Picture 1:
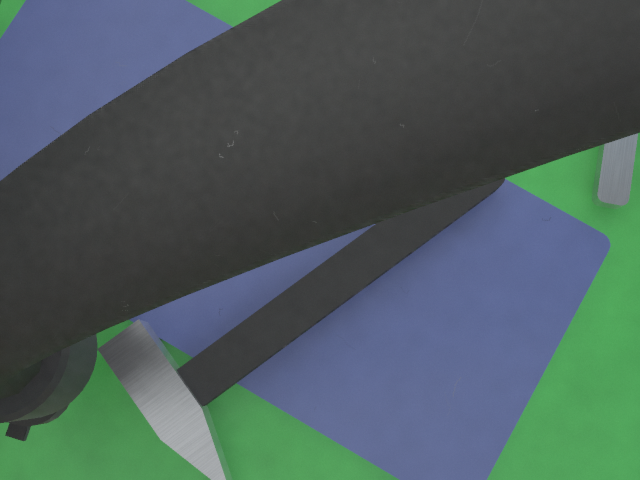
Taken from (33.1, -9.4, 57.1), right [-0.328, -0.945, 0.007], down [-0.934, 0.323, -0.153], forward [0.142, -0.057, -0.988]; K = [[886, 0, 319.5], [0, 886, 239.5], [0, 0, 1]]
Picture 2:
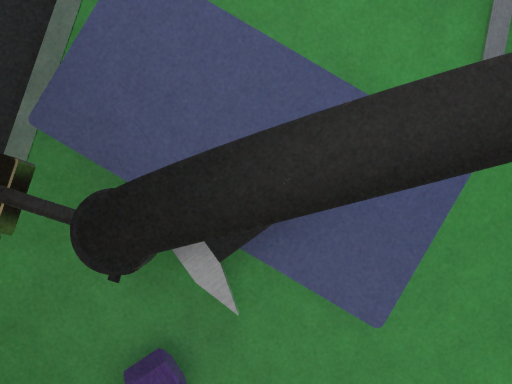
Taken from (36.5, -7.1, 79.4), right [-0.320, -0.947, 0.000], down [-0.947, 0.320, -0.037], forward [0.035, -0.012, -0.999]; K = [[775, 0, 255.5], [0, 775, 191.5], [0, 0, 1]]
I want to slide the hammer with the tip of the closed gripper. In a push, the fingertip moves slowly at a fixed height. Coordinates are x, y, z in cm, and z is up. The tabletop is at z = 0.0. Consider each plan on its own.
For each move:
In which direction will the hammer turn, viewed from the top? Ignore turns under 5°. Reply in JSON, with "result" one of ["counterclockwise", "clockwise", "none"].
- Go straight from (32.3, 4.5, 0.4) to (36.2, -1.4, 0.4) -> {"result": "clockwise"}
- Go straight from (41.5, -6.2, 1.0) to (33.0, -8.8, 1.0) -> {"result": "clockwise"}
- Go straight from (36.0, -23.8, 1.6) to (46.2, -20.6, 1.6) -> {"result": "counterclockwise"}
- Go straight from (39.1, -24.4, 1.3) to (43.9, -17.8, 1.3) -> {"result": "counterclockwise"}
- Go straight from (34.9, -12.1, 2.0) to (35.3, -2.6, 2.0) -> {"result": "counterclockwise"}
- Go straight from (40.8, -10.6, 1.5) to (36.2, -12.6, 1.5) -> {"result": "clockwise"}
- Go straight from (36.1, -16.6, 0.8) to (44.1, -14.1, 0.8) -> {"result": "counterclockwise"}
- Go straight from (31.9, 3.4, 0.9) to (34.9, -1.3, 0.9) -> {"result": "none"}
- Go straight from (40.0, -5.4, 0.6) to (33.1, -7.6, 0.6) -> {"result": "clockwise"}
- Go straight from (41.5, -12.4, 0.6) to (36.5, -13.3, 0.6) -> {"result": "clockwise"}
